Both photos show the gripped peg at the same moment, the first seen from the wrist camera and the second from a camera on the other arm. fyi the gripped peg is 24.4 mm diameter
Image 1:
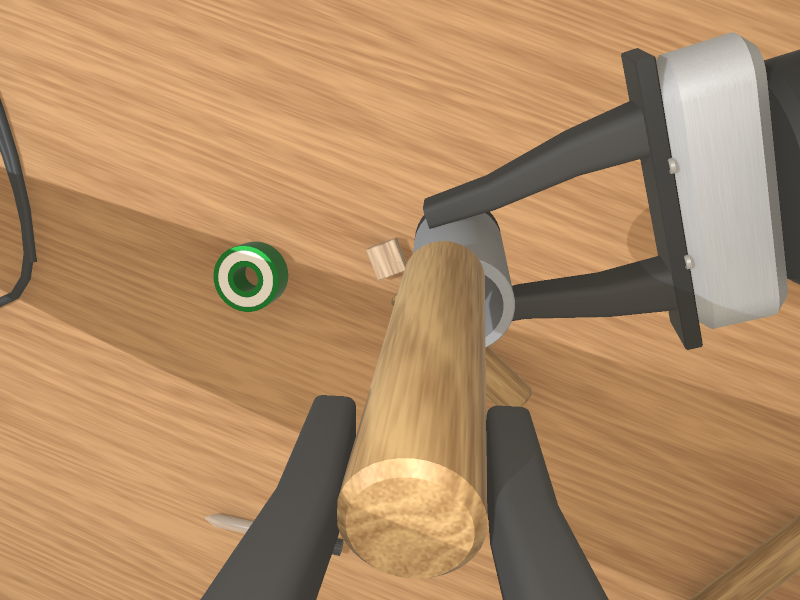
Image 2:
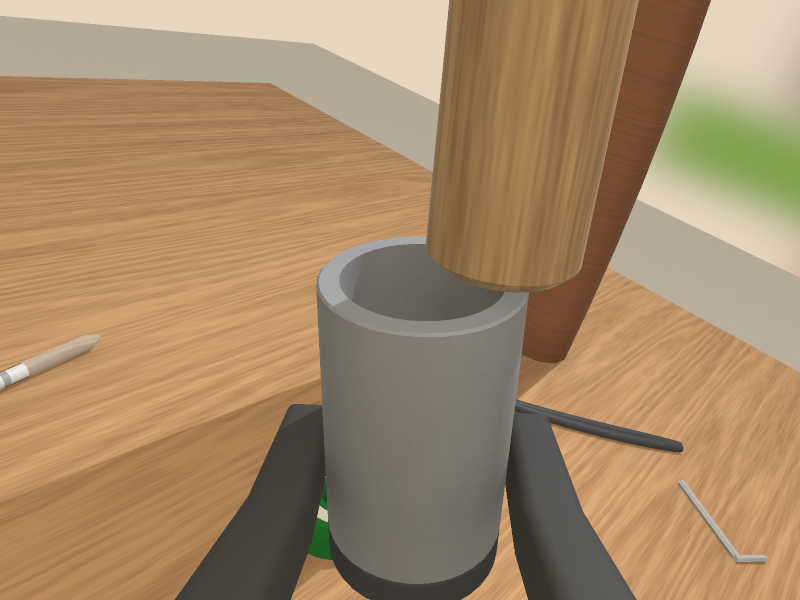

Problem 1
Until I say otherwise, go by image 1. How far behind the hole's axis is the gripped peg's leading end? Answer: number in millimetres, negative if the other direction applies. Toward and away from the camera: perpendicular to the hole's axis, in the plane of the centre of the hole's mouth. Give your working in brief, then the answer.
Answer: Image 1: tip at (444, 277), hole at (461, 307)
Image 2: tip at (501, 263), hole at (422, 278)
Let g be the gap along the axis, d the offset away from image 1's camera, and s the offset to the right in image 1
s ≈ -4.9 mm
In image 1 it looks -9.4 mm out along the axis: 0.45 g + 0.89 d + 0.02 s = -9.4
In image 2 it looks 2.8 mm out along the axis: 0.89 g + 0.12 d - 0.44 s = 2.8
Solving: g = 2.3 mm, d = -11.6 mm
=> -11.6
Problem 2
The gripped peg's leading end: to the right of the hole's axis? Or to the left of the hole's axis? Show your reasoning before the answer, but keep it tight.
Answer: Tip at (444, 277), hole at (461, 307)
Gap along the axis ≈ 2.3 mm
Pushed straight in, it lands at (444, 274)
Its miss has a component of 15.9 px to the left
Scale that way ≈ 3.25 px/mm
Offset = 15.9 / 3.25 = 4.9 mm
=> left
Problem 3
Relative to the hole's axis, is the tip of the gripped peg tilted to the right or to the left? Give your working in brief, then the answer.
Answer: Tip at (444, 277)
50 mm back along its center line: (433, 356)
If it were straight, that would be at (444, 364)
The difference has a component of 10.5 px to the left
At about 4.27 px/mm, that's 10.5 / 4.27 = 2.5 mm
Its back end leans asin(2.5 / 50) = 3° that way, so its tip points to the right
=> right
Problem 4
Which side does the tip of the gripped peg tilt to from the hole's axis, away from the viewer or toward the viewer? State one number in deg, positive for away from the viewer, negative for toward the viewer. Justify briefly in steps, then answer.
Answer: If it were straight, the gripped peg would be seen about 24° from end-on
It's seen about 22° from end-on
Its back end leans 24 - 22 = 2° toward the viewer, so its tip points away from the viewer
=> 2
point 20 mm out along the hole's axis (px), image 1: (462, 338)
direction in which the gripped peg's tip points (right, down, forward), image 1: [0.11, -0.40, 0.91]
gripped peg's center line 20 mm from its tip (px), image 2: (520, 137)
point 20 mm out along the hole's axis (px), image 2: (426, 154)
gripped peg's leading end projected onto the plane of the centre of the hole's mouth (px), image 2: (500, 276)
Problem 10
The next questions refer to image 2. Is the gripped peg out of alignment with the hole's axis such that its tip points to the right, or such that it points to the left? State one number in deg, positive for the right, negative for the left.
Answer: -3
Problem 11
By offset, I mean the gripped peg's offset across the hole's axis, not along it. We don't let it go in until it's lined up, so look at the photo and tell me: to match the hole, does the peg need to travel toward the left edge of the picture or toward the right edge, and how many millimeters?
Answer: Toward the left edge, 12.3 mm
